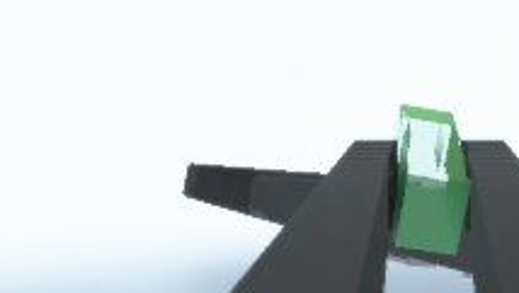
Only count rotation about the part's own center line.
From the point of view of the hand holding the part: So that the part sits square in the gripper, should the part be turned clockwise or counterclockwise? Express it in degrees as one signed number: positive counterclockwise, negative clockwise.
11
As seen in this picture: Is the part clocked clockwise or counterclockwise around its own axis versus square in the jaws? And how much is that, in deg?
clockwise, 11°
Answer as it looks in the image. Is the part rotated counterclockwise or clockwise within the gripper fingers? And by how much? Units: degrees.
clockwise, 11°
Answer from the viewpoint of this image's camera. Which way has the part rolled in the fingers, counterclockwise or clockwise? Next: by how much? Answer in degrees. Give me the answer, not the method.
clockwise, 11°
